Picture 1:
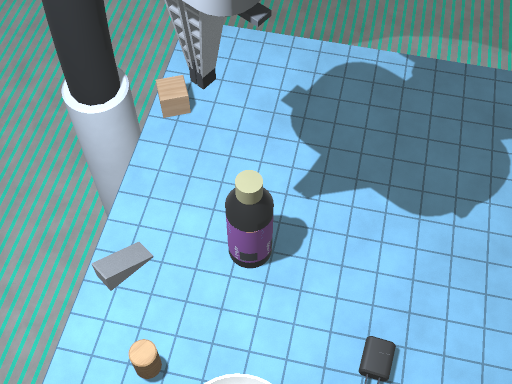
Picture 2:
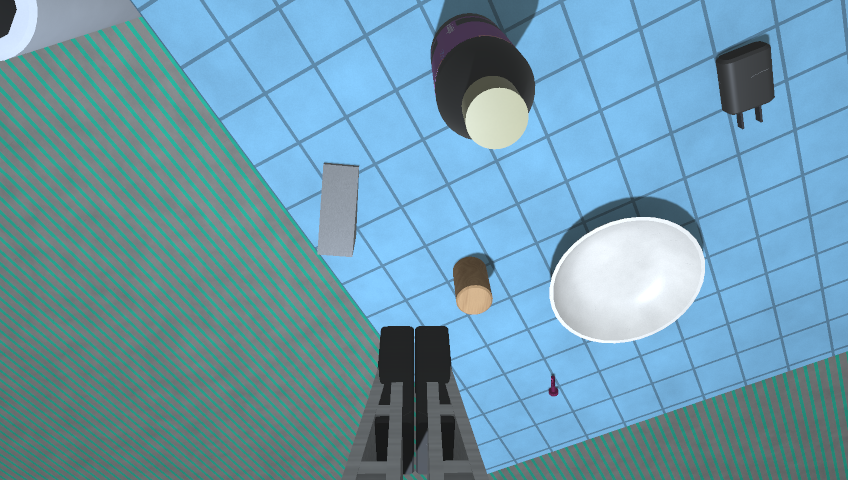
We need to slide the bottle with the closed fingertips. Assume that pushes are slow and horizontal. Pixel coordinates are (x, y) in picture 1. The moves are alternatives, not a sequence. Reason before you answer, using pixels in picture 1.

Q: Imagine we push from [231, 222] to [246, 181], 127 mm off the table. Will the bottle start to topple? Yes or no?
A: Center of mass: [249, 222]
The push is 127 mm up, and the edge of the base is 26 mm past the center of mass.
Tipping takes table friction over about 0.2, and most tables have more.
Answer: Yes

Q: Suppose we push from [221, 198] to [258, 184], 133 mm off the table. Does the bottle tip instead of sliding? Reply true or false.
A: Center of mass: [249, 222]
The push is 133 mm up, and the edge of the base is 26 mm past the center of mass.
Tipping takes table friction over about 0.2, and most tables have more.
Answer: true
